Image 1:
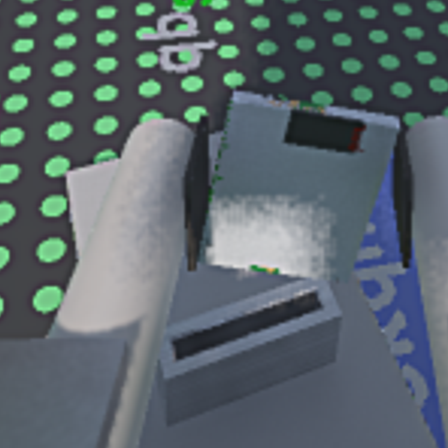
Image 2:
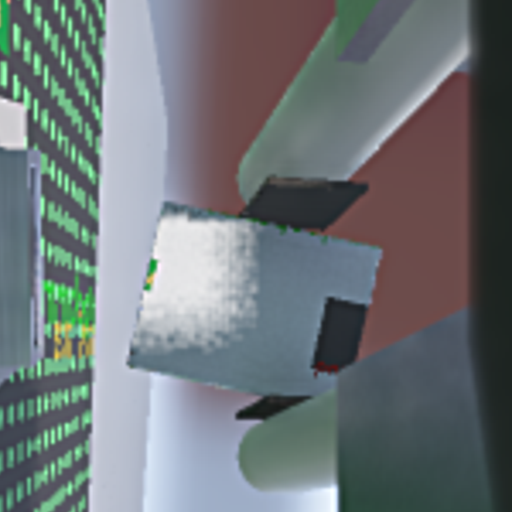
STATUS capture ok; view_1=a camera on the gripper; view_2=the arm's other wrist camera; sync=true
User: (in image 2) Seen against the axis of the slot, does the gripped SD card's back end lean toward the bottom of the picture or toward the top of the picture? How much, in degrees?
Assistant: Down, 9.6°
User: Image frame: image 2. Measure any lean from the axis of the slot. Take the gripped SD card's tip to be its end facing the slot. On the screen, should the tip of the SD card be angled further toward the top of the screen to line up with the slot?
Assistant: No
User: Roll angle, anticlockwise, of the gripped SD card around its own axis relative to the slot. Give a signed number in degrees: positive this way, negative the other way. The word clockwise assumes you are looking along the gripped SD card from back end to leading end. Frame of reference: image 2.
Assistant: -22.1
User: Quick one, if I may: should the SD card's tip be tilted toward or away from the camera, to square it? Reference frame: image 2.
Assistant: Away
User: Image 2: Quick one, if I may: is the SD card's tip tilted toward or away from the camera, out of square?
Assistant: Toward
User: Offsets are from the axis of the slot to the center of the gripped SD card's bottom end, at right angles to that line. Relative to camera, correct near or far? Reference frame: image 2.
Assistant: Far
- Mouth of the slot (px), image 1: (249, 322)
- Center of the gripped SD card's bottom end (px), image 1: (272, 267)
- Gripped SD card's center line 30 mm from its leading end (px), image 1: (313, 119)
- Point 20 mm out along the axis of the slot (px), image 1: (252, 244)
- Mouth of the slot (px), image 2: (35, 260)
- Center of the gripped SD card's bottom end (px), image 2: (144, 284)
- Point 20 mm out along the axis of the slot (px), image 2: (170, 265)
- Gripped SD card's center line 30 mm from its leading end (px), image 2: (348, 329)
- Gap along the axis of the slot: 16.6 mm
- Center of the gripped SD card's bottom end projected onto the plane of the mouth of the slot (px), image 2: (32, 279)
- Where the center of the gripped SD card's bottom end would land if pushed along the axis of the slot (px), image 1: (268, 331)
